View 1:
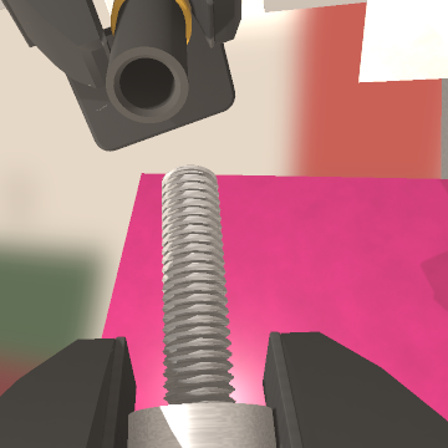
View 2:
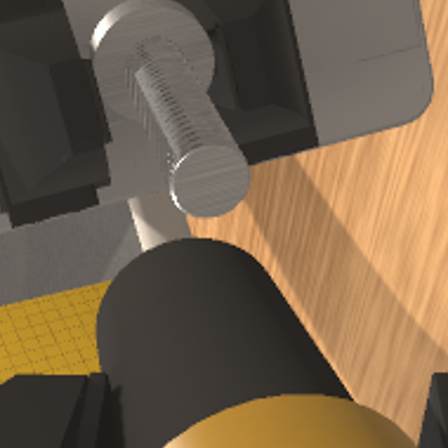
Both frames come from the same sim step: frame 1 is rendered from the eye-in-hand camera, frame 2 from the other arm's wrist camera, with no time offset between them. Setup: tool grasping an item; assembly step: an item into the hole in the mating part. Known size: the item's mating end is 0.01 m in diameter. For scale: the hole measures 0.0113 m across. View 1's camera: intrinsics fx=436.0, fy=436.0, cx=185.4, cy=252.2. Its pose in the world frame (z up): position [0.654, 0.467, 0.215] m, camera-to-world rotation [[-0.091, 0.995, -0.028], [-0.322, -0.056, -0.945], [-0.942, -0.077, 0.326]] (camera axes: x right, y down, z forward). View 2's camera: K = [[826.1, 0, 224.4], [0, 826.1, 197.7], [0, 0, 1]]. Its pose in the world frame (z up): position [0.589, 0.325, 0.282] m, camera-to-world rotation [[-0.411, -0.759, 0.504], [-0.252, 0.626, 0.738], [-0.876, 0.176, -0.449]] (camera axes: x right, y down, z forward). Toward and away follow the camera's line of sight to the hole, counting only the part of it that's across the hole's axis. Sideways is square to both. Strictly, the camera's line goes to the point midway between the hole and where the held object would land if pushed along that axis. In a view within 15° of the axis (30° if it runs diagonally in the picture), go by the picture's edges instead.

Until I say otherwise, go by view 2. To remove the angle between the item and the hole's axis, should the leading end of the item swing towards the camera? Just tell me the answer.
yes
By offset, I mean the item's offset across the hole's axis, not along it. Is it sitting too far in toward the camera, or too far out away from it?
Too far in toward the camera
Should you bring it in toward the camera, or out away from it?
Out away from it
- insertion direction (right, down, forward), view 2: [0.21, 0.30, -0.93]
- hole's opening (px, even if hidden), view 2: x=190, y=325
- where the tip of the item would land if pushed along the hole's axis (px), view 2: x=266, y=264
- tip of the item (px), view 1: x=189, y=181
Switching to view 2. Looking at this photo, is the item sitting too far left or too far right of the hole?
It's sitting too far right.
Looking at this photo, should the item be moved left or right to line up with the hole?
It should be moved left.
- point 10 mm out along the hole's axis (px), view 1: x=145, y=116
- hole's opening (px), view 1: x=147, y=87
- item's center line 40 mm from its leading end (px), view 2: x=152, y=62
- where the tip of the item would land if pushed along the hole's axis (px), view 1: x=186, y=102
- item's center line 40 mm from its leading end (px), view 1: x=200, y=428
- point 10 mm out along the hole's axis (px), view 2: x=173, y=281
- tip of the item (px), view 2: x=211, y=183
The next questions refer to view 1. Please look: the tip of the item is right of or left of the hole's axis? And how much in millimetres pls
right, 8 mm
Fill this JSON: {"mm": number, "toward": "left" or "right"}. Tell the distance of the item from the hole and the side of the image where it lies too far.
{"mm": 8, "toward": "right"}
